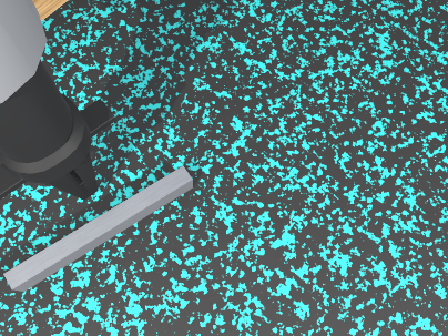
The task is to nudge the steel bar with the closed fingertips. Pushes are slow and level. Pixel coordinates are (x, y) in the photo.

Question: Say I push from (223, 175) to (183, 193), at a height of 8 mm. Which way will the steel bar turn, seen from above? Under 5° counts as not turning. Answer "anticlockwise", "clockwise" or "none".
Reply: none
